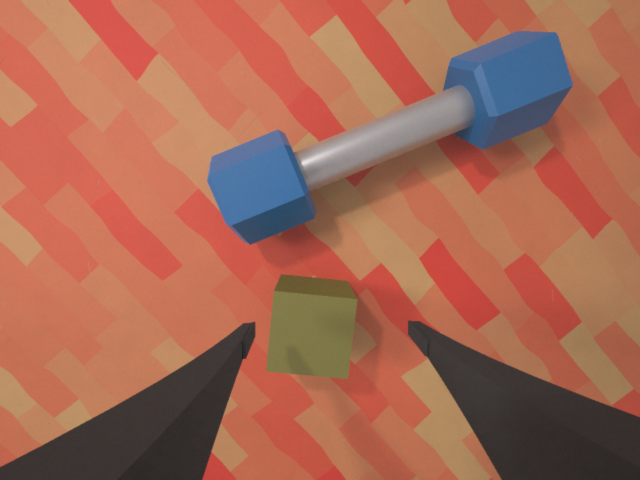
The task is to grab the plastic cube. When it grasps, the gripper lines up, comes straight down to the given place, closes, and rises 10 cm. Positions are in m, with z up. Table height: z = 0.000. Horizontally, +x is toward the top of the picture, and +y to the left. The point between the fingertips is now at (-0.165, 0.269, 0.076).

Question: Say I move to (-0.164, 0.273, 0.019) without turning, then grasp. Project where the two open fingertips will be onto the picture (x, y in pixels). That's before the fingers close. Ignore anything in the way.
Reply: (263, 291) and (372, 291)

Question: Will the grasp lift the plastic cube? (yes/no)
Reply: yes

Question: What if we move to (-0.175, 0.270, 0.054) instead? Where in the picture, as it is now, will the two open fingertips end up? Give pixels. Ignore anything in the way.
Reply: (261, 331) and (392, 329)

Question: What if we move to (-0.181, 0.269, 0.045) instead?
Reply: (265, 337) and (389, 335)

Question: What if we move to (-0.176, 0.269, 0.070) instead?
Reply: (258, 346) and (403, 345)

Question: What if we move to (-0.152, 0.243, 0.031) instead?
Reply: (313, 276) and (429, 276)
